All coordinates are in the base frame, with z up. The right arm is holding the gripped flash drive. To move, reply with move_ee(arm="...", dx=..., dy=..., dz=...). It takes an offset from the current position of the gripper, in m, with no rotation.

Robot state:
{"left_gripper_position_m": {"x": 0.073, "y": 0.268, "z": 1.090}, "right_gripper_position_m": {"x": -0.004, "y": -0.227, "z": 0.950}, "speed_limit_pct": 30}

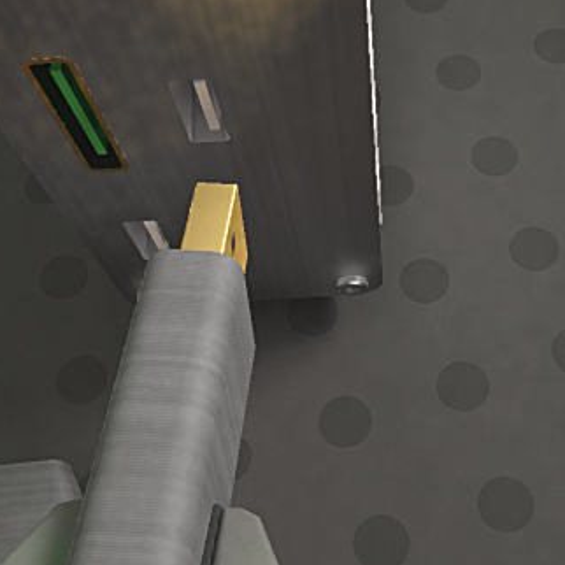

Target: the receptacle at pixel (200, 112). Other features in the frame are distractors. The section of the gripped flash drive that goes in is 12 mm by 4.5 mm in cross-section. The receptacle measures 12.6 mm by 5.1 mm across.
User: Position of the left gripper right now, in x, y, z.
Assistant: {"x": 0.073, "y": 0.268, "z": 1.090}
